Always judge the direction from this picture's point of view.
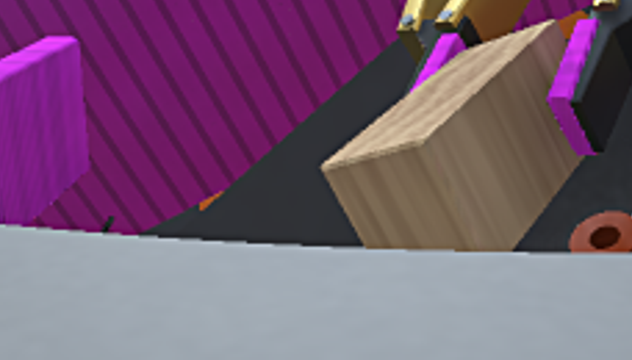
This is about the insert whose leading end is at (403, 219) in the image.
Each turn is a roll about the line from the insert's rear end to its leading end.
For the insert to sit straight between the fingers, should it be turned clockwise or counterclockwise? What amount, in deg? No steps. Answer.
12° clockwise
